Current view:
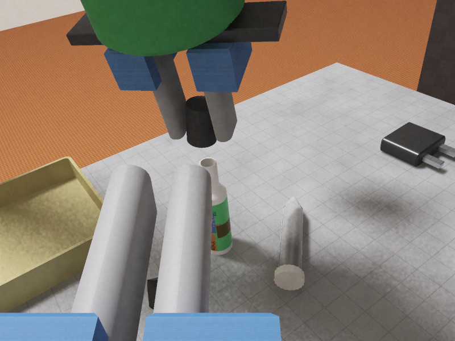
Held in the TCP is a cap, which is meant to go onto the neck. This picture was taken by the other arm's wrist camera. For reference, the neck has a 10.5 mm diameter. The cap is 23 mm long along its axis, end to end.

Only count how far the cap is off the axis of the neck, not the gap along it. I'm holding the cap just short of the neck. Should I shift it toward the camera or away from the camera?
I should shift it away from the camera.
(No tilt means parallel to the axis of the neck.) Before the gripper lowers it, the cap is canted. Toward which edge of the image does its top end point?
Right
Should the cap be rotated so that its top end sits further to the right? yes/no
no
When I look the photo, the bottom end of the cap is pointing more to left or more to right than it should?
left
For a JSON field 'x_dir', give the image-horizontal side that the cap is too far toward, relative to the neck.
left
